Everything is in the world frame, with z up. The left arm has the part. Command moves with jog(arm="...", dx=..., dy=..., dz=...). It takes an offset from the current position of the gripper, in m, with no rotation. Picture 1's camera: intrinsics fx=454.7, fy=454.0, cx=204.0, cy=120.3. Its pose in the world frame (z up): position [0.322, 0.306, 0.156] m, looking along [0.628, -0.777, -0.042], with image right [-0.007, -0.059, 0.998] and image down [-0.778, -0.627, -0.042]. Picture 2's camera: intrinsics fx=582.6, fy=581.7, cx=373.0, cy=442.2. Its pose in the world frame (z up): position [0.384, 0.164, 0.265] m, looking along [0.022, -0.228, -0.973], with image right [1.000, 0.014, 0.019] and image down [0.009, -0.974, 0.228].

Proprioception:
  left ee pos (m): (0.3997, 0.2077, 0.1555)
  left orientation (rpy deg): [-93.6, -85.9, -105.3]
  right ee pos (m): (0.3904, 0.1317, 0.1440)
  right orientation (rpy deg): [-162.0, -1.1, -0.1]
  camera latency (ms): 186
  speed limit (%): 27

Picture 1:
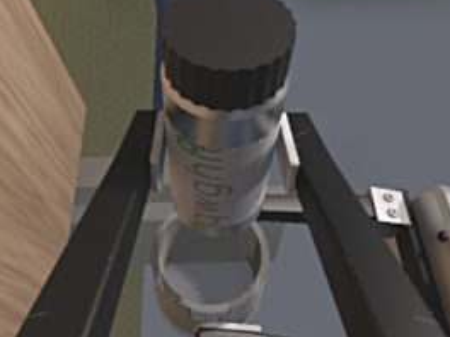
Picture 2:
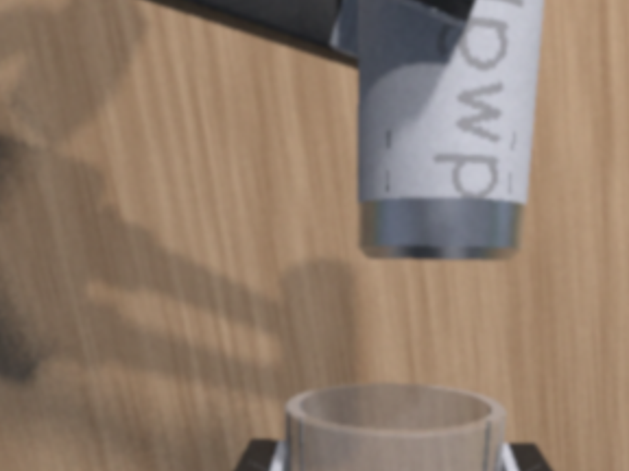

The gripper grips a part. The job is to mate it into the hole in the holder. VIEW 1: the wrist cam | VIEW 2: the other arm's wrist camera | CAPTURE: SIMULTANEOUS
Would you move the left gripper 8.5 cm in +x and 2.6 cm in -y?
jog(arm="left", dx=0.0850, dy=-0.0260, dz=0.0000)
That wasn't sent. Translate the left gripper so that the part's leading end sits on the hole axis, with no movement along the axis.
jog(arm="left", dx=-0.0071, dy=0.0001, dz=-0.0020)
